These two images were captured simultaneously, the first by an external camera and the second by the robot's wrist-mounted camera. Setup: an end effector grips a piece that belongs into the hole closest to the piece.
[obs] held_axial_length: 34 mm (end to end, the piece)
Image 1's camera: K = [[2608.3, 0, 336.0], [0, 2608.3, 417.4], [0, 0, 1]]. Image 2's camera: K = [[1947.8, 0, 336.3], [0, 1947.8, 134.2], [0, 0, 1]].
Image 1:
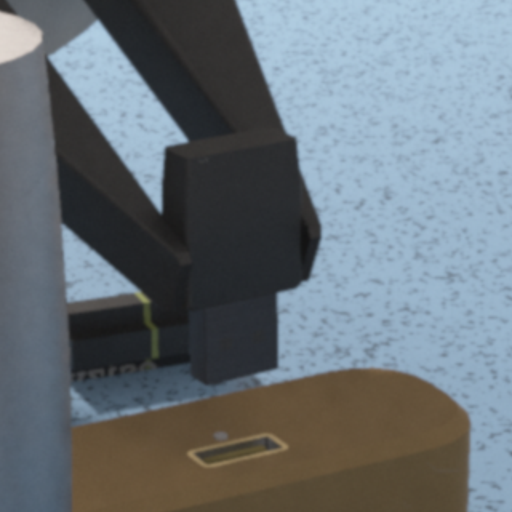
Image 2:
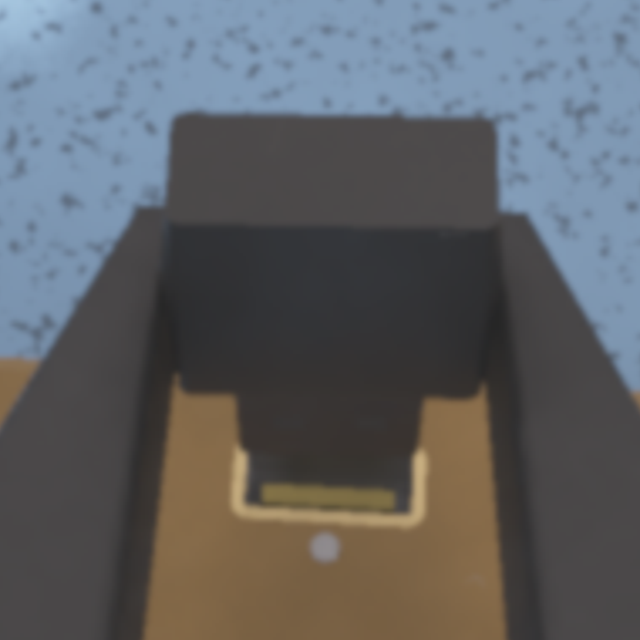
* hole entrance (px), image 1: (237, 450)
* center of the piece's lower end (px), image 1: (234, 373)
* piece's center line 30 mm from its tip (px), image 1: (231, 168)
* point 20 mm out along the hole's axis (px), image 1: (237, 319)
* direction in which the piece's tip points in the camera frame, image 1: [0.00, 0.92, 0.39]
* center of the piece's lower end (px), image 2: (329, 425)
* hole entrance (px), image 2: (329, 480)
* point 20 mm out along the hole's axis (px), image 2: (331, 357)
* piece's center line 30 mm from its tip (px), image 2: (332, 203)
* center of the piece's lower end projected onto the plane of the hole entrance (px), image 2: (328, 491)
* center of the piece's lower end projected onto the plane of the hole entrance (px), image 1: (235, 448)

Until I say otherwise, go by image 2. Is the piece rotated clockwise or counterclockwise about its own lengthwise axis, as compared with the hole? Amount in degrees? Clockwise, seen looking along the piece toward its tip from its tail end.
counterclockwise, 2 degrees

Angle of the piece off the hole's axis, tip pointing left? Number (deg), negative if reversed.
0

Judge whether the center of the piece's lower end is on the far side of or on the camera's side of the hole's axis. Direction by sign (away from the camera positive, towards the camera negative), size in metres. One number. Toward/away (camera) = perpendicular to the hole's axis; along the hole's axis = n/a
-0.001

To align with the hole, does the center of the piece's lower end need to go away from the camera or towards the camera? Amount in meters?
away, 0.001 m

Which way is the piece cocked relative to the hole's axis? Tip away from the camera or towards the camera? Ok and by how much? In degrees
away, 1 degree
